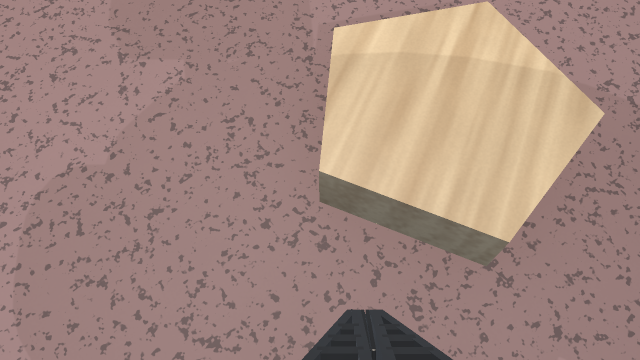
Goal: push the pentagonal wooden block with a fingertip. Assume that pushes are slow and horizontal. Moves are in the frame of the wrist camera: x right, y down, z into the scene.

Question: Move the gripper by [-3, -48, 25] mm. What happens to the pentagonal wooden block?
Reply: It slides, and turns clockwise by about 20° (seen from above).
